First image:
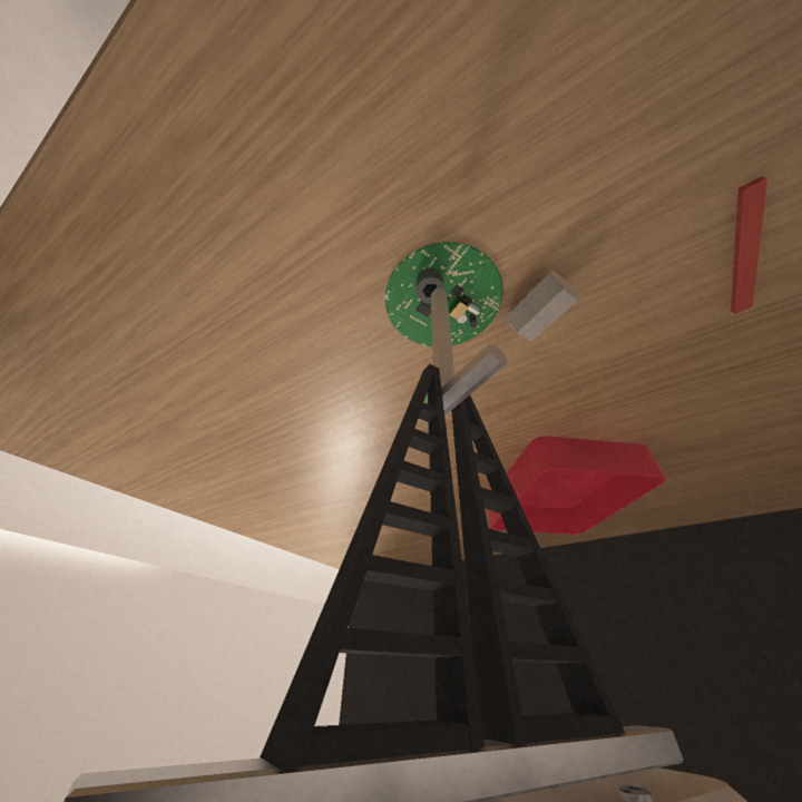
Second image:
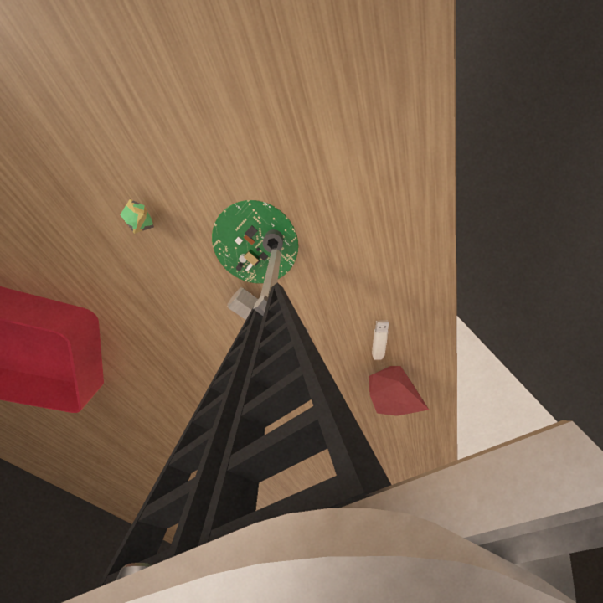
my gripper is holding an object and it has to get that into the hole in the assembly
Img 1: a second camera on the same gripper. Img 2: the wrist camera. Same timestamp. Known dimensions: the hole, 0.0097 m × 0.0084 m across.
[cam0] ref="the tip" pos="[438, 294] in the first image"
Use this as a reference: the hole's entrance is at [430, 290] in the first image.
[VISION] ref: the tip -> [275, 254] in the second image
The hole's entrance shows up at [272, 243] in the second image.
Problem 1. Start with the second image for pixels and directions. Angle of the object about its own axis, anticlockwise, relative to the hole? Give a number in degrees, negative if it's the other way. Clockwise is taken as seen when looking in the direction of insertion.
0
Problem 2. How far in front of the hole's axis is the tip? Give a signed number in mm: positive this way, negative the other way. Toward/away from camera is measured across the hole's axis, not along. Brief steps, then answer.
The second image: tip at [275, 254], hole at [272, 243]
The first image: tip at [438, 294], hole at [430, 290]
Let g be the gap along the axis, d the offset away from the second image's camera, and s the offset to the right in the second image
s ≈ 4.7 mm
In the second image it looks 6.9 mm out along the axis: 0.34 g + 0.94 d - 0.03 s = 6.9
In the first image it looks 2.6 mm out along the axis: 0.5 g + 0.21 d - 0.84 s = 2.6
Solving: g = 11.7 mm, d = 3.2 mm
=> -3.2
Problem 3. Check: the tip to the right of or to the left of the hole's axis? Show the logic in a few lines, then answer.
Tip at [275, 254], hole at [272, 243]
Gap along the axis ≈ 11.7 mm
Pushed straight in, it lands at [277, 249]
Its miss has a component of 5.9 px to the right
Scale that way ≈ 1.24 px/mm
Offset = 5.9 / 1.24 = 4.8 mm
=> Right
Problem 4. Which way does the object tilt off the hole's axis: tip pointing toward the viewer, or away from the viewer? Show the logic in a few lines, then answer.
If it were straight, the object would be seen about 22° from end-on
It's seen about 20° from end-on
Its back end leans 22 - 20 = 2° toward the viewer, so its tip points away from the viewer
=> Away
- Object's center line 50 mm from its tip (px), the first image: [442, 353]
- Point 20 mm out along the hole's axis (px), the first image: [432, 310]
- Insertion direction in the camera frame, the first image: [0.01, -0.74, 0.67]
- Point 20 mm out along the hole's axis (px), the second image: [269, 252]
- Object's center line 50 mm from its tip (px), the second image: [270, 282]
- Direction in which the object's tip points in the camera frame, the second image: [-0.04, -0.49, 0.87]
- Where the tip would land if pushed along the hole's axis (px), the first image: [437, 283]
